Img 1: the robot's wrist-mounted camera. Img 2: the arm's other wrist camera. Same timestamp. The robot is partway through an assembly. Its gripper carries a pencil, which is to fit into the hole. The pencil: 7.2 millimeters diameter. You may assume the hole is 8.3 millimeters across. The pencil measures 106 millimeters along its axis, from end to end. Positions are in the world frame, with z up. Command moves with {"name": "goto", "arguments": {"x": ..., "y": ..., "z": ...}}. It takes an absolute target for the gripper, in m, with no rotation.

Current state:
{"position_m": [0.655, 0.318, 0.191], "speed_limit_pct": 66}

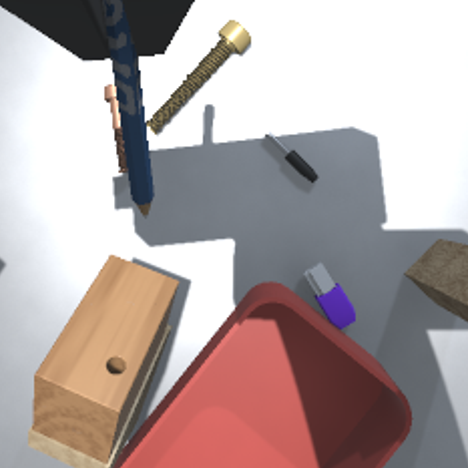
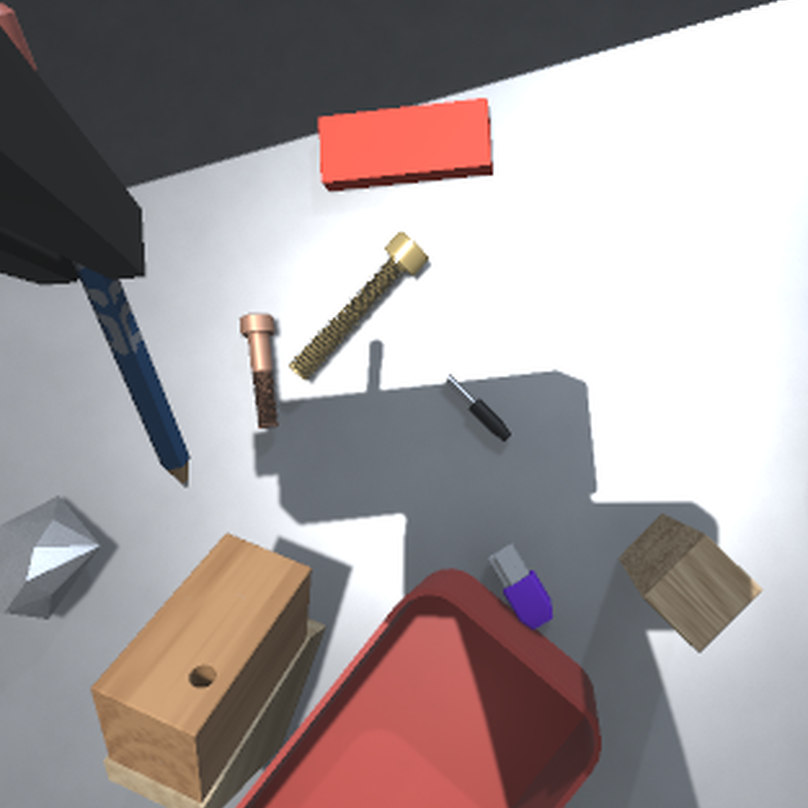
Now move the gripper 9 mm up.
{"name": "goto", "arguments": {"x": 0.655, "y": 0.318, "z": 0.200}}
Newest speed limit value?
66%
